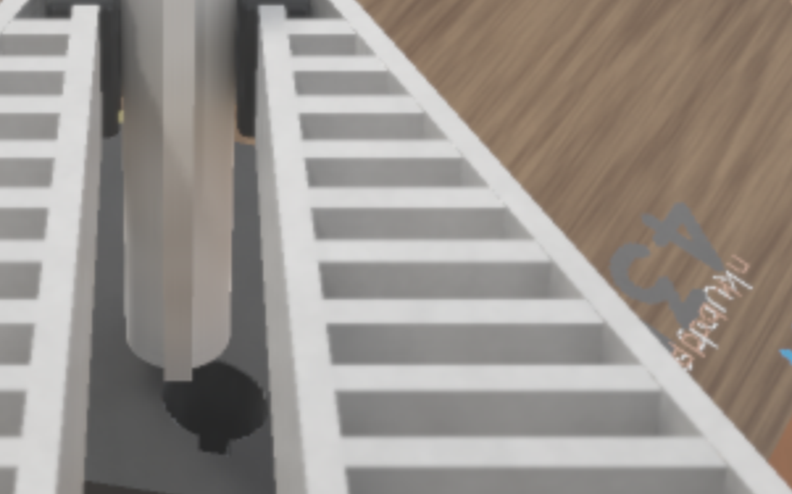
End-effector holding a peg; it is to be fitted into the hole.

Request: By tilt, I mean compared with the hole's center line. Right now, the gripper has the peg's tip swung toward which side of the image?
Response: Right
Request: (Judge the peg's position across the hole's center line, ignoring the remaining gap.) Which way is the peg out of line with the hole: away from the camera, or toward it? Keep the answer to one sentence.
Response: It is out of line away from the camera.
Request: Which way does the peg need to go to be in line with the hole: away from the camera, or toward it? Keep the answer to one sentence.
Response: It needs to go toward the camera.
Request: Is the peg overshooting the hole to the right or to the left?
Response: left
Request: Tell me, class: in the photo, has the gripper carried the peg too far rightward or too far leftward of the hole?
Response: It has carried it too far leftward.
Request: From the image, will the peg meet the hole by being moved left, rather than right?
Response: No
